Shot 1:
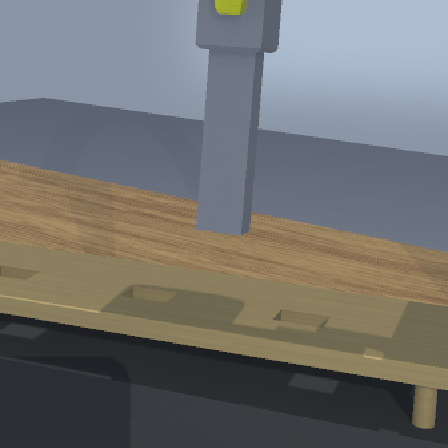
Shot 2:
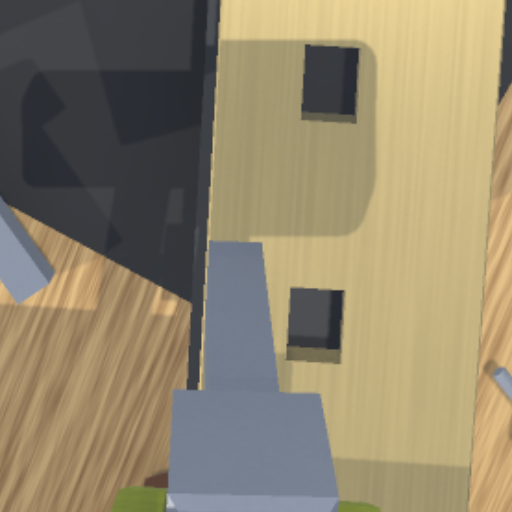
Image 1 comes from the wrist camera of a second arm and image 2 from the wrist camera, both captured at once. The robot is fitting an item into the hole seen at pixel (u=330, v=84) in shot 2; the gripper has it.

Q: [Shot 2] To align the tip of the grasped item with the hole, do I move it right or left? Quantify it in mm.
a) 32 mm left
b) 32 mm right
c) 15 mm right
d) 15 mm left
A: c
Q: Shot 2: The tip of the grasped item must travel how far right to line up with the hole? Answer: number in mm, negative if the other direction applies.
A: 15
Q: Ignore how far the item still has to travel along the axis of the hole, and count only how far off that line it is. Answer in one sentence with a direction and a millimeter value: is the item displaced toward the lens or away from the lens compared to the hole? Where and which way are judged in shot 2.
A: It is displaced 23 mm away from the lens.
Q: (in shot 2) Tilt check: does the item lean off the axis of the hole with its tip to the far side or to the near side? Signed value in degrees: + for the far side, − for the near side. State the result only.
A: -0.6
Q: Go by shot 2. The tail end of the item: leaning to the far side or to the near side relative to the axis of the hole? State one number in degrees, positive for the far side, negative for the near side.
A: 0.6
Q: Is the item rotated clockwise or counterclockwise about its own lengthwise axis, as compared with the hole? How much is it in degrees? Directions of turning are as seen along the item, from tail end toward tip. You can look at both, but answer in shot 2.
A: 0.0 deg
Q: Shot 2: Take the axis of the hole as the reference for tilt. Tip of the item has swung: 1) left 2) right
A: 1
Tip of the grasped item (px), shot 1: (222, 230)
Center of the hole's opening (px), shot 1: (149, 294)
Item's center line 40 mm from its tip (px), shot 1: (236, 64)
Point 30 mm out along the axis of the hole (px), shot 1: (153, 184)
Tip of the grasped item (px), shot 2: (233, 278)
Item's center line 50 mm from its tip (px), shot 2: (244, 496)
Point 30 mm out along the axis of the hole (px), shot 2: (338, 140)
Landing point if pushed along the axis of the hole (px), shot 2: (240, 217)
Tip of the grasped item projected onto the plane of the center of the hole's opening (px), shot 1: (218, 323)
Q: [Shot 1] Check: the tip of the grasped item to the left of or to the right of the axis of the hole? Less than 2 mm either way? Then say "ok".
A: Right
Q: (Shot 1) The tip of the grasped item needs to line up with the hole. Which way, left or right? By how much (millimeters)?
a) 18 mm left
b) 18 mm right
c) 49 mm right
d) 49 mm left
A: a
